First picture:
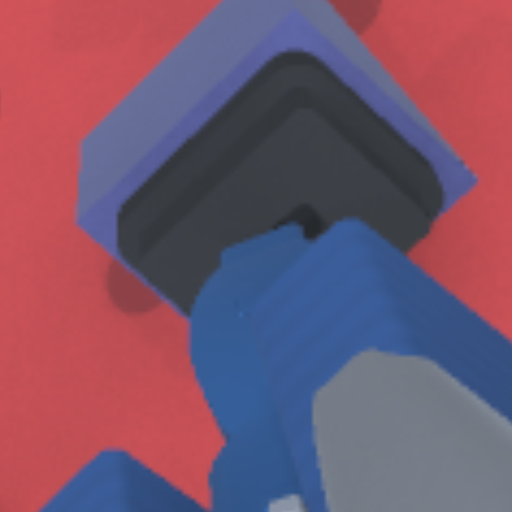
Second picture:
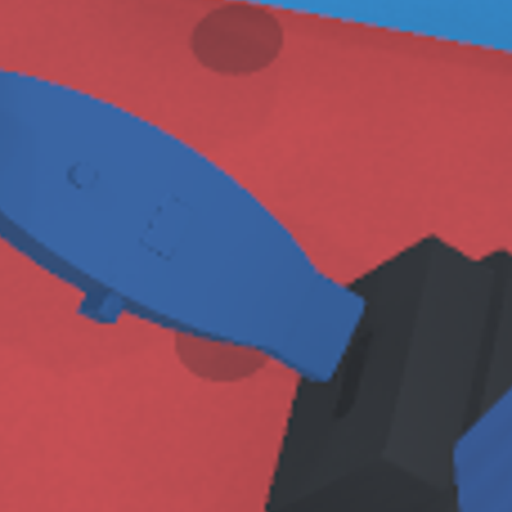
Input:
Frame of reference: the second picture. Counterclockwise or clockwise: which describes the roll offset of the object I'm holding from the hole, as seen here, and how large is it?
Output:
Clockwise, 23.5°.
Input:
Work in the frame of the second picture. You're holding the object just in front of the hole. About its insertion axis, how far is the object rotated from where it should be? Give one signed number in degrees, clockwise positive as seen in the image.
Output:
+23.5°
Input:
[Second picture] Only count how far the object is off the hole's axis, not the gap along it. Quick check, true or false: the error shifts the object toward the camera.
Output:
True
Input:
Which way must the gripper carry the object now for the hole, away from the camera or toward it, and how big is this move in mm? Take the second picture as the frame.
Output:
Away from the camera, 1 mm.
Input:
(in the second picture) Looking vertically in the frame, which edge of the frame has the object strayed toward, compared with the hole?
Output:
The top edge
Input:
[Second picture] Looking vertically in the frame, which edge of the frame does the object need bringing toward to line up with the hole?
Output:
The bottom edge
